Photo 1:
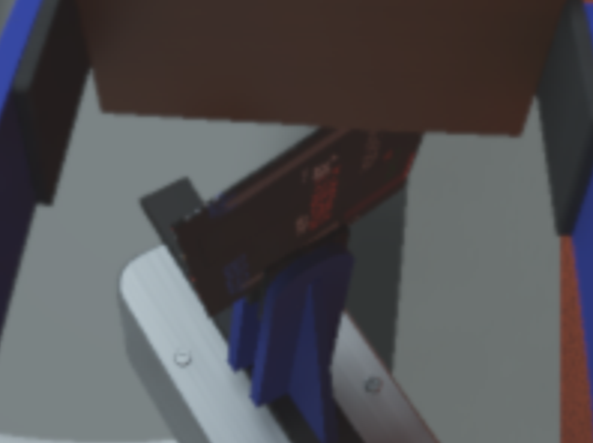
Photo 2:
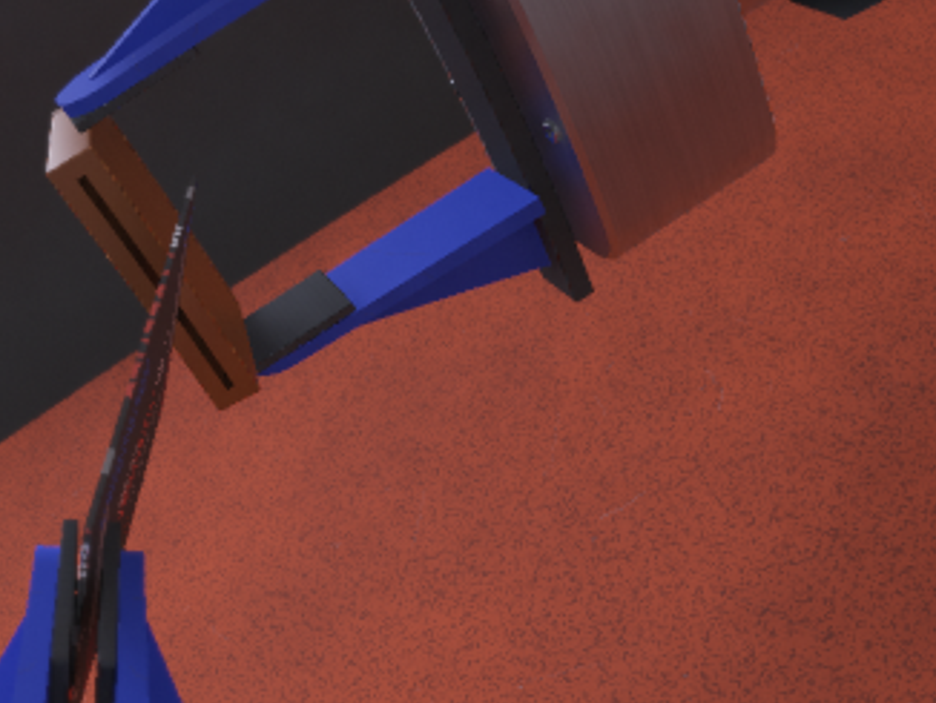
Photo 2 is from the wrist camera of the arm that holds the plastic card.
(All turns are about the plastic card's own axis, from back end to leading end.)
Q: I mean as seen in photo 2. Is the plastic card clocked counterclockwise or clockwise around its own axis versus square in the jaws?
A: clockwise
